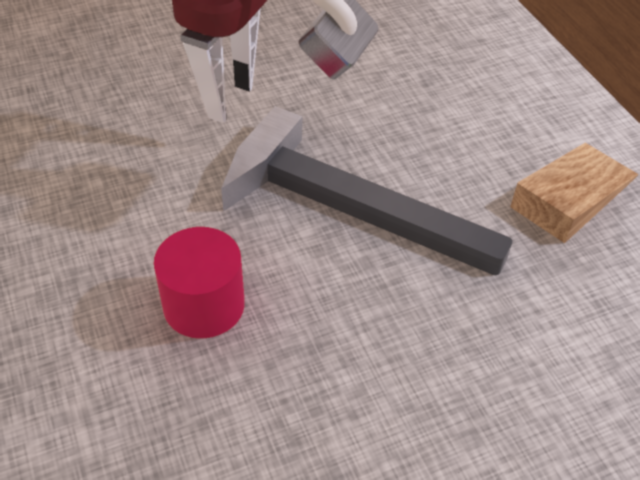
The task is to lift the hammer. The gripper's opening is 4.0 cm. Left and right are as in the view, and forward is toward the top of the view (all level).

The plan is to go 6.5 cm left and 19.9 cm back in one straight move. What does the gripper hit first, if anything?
Nothing
